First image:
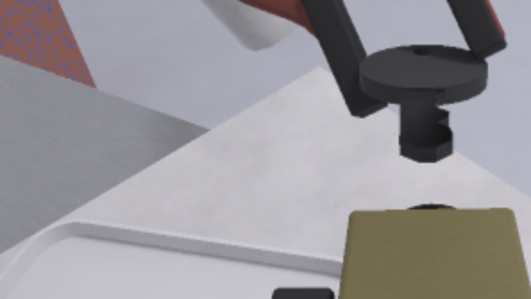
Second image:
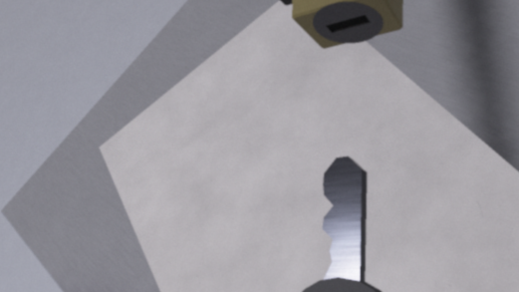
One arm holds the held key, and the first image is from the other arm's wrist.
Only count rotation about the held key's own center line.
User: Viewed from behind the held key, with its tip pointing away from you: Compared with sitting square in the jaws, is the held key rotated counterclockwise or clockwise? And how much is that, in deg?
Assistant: counterclockwise, 27 degrees
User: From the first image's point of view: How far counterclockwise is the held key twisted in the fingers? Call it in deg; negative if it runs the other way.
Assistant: -27
